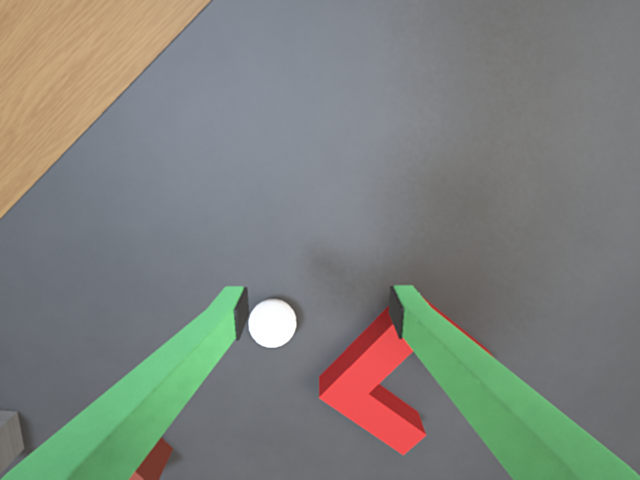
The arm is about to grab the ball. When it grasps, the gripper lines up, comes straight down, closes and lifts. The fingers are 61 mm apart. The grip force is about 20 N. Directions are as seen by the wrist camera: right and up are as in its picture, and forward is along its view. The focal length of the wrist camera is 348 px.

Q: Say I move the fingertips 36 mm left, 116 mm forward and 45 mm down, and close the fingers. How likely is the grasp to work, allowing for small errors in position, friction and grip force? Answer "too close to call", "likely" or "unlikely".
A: too close to call
